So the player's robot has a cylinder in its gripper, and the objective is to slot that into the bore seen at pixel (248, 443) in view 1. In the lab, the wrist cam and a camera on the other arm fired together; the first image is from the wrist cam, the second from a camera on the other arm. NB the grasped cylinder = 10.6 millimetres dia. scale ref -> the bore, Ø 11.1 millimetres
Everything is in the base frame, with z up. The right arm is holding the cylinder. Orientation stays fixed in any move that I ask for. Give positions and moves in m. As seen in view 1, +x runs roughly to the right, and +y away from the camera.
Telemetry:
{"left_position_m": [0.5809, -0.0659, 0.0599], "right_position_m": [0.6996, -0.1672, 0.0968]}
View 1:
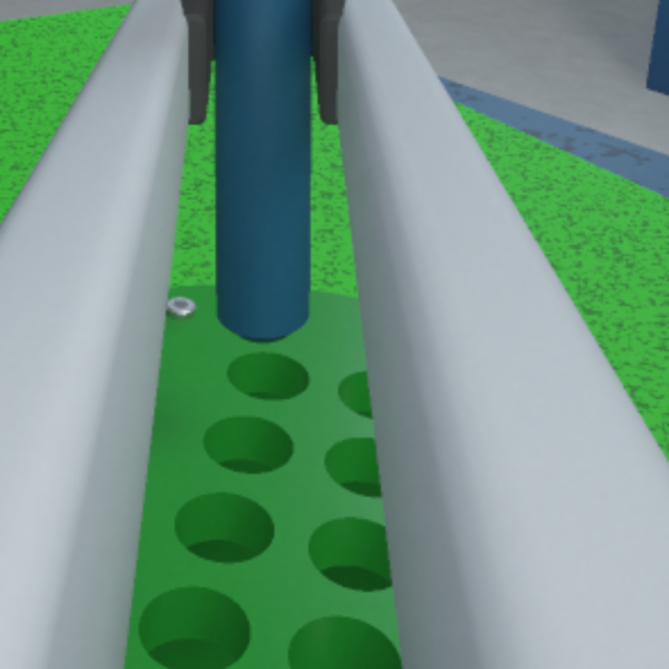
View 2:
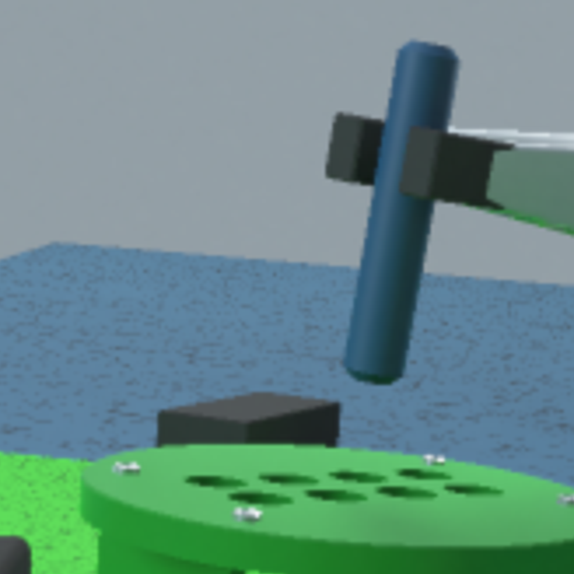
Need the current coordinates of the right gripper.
[0.6996, -0.1672, 0.0968]
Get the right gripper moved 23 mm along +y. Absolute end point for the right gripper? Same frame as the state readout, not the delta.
[0.6996, -0.1442, 0.0968]
